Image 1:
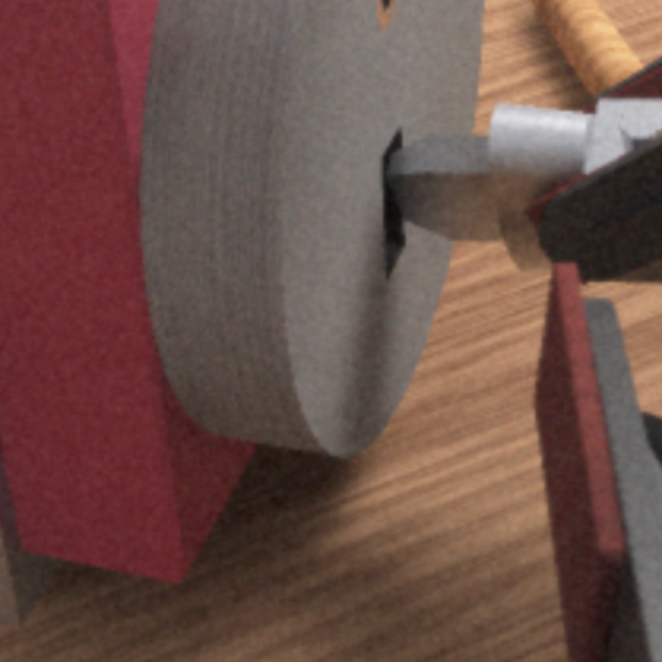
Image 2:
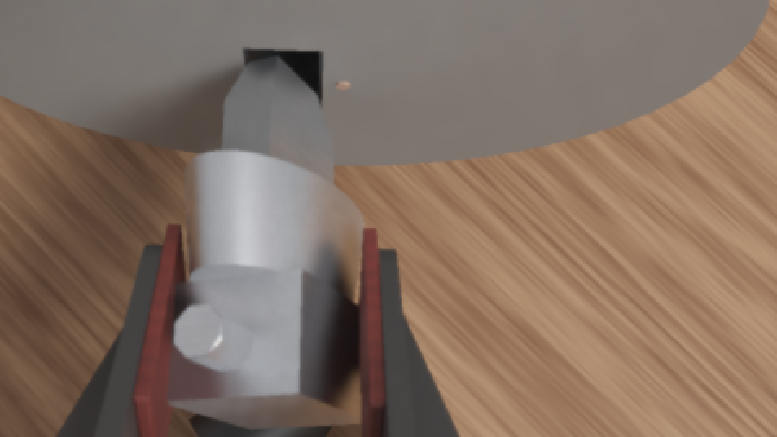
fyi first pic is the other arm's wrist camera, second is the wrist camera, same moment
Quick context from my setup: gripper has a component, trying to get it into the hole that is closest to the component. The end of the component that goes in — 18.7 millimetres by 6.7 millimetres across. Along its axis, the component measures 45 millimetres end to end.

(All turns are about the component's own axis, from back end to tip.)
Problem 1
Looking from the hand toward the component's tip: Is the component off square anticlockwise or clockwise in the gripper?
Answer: anticlockwise
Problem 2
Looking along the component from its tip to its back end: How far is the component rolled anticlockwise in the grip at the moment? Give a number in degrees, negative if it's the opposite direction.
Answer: -25.4
